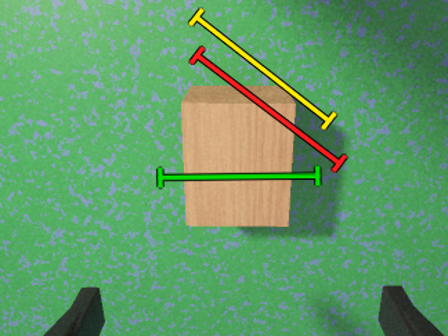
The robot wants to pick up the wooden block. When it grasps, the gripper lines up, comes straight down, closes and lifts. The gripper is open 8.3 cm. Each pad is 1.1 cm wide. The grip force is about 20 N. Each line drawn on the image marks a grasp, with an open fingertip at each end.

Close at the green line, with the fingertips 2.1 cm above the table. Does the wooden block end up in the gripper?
Yes
